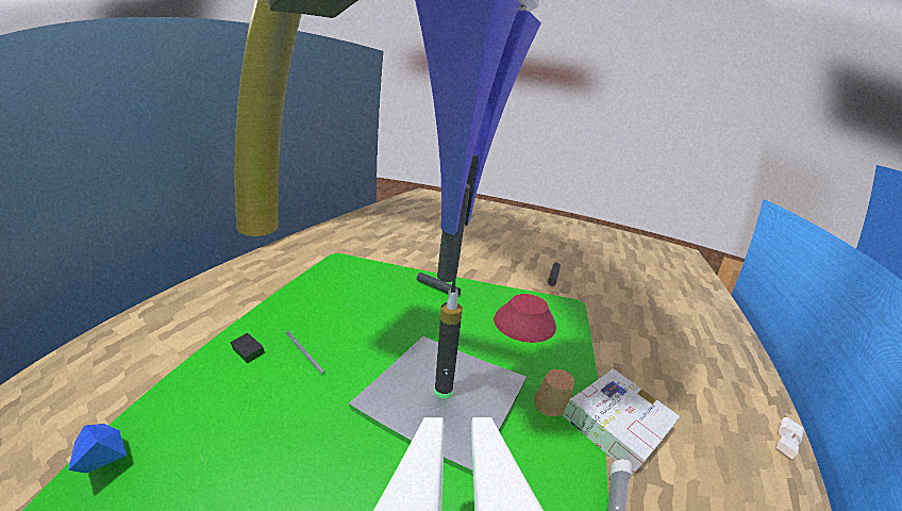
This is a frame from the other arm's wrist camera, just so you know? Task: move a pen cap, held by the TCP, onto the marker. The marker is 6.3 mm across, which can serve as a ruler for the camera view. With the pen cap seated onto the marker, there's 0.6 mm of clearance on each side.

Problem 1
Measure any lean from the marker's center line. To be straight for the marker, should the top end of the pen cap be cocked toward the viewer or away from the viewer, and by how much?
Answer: Away from the viewer, 8°
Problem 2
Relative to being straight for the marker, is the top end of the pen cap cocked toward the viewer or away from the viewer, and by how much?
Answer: Toward the viewer, 8°
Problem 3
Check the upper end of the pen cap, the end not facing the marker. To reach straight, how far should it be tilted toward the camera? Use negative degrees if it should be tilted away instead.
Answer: -8°
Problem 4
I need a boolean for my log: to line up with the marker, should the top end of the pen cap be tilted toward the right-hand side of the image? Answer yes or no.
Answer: no
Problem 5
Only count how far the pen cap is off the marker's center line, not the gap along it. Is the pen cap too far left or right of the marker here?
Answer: left
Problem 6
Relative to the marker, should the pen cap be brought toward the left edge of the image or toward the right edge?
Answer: It should be brought toward the right edge.
